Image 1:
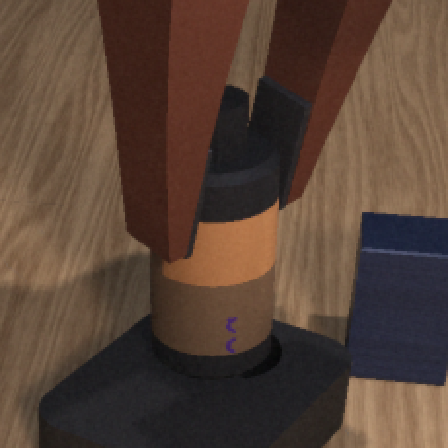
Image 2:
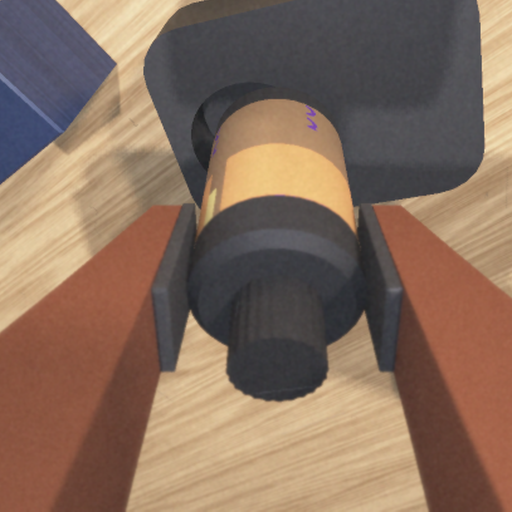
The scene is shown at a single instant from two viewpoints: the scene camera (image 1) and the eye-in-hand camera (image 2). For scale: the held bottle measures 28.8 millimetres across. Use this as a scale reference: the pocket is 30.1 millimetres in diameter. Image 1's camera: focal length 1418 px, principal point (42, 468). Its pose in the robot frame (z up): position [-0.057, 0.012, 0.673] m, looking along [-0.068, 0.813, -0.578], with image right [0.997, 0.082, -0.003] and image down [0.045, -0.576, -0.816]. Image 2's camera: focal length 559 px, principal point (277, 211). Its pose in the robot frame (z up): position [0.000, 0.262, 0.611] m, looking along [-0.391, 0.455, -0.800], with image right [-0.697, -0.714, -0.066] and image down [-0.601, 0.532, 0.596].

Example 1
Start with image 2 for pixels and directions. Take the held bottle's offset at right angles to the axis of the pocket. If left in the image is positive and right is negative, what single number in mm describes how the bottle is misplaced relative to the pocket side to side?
-5 mm
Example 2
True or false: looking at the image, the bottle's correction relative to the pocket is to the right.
False
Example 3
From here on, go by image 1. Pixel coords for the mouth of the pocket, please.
(221, 348)
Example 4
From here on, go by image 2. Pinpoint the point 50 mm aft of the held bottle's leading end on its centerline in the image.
(277, 294)
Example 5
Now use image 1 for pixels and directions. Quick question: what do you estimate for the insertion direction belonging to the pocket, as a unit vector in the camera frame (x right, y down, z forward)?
[0.00, 0.82, 0.58]
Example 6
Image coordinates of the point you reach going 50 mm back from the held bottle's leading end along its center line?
(214, 161)
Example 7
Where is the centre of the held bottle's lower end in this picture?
(210, 350)
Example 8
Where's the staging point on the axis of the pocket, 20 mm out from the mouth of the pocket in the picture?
(227, 275)
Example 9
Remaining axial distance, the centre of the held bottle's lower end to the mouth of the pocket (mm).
2 mm
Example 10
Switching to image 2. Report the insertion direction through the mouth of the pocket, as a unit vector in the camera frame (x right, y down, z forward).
[0.07, -0.60, 0.80]
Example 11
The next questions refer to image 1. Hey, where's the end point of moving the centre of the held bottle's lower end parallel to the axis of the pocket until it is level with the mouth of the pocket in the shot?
(209, 358)
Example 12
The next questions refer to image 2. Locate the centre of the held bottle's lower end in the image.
(277, 141)
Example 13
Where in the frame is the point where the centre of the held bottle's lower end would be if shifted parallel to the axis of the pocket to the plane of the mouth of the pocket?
(277, 136)
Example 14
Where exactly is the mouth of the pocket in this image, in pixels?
(253, 141)
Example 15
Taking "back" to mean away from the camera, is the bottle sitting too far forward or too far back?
too far forward
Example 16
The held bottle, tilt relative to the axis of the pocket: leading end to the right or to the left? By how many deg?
left, 3.8 degrees
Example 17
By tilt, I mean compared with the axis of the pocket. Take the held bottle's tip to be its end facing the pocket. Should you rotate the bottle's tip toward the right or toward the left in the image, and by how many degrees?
Toward the right, 3.8°
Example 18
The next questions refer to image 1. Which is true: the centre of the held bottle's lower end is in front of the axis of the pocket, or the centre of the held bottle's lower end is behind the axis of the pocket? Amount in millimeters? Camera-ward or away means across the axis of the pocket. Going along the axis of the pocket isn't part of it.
in front, 5 mm
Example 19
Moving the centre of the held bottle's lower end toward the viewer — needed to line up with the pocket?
no
